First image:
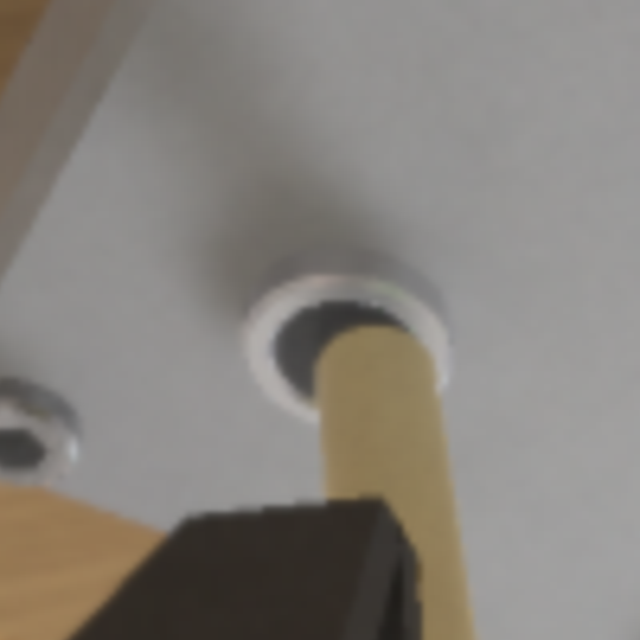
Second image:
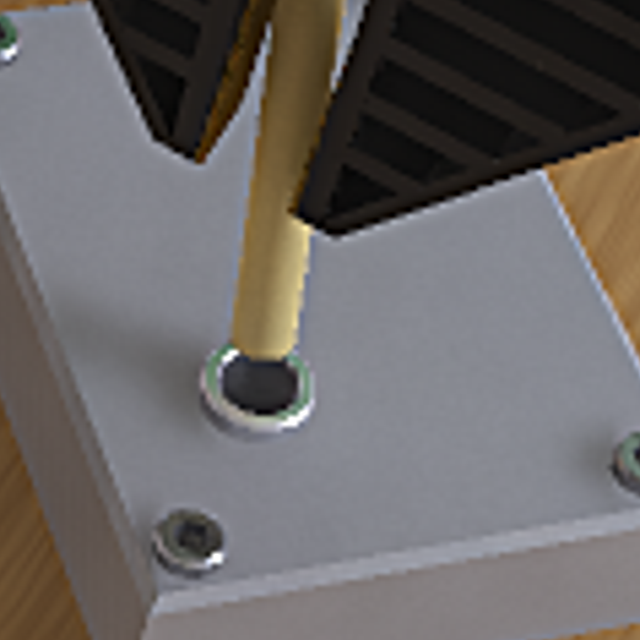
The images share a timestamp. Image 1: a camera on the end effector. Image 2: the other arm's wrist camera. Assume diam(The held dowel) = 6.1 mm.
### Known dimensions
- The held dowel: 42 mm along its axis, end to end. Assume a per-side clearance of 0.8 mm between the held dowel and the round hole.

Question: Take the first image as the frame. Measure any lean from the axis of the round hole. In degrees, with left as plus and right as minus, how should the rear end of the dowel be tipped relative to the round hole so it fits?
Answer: +5°

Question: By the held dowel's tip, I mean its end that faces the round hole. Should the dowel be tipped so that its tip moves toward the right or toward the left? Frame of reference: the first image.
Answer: Its tip should move toward the right.

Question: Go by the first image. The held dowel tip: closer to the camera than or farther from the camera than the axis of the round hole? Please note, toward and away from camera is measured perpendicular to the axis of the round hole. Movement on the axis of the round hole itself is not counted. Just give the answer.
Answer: Closer

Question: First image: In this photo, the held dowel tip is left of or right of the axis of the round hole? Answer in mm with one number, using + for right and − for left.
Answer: 2

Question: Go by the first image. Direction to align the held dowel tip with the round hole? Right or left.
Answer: Left

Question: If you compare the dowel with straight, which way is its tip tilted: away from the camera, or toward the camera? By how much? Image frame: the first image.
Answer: Away from the camera, 10 degrees

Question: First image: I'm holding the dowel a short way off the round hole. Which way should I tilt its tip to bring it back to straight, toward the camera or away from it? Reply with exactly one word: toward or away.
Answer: toward
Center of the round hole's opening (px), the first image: x=346, y=359
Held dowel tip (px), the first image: x=376, y=377
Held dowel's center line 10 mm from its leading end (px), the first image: x=390, y=496
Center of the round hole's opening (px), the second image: x=259, y=381
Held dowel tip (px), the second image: x=262, y=338
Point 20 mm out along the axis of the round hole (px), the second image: x=298, y=237
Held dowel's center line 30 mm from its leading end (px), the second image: x=299, y=70
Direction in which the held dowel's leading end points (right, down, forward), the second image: [-0.06, 0.75, 0.66]
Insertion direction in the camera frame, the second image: [-0.12, 0.60, 0.79]
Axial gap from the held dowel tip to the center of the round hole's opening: 3 mm
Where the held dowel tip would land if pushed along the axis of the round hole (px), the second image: x=256, y=360
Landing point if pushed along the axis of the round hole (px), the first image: x=378, y=334

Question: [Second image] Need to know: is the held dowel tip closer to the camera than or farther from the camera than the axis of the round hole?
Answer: Farther

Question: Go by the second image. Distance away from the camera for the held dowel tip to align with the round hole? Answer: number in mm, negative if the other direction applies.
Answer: -2
